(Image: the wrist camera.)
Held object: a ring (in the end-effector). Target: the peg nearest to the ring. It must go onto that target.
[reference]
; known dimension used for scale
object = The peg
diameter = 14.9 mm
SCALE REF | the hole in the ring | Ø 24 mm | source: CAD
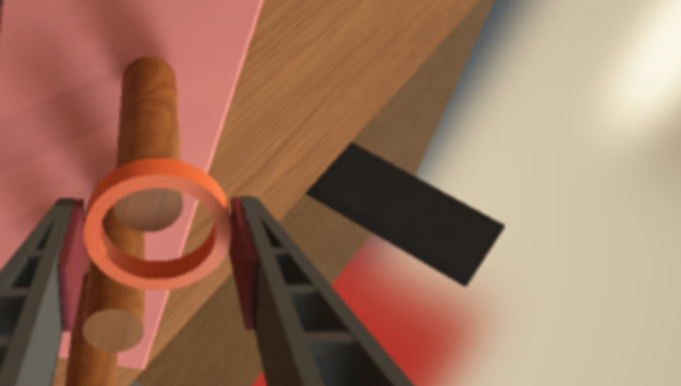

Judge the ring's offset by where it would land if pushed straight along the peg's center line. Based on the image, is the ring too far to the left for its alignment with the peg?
No
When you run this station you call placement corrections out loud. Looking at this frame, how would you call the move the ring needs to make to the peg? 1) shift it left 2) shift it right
1
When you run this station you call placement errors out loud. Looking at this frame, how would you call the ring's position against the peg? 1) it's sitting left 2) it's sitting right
2
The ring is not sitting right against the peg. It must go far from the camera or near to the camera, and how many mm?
Near to the camera, by 1 mm.
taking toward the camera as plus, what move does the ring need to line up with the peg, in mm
+1 mm
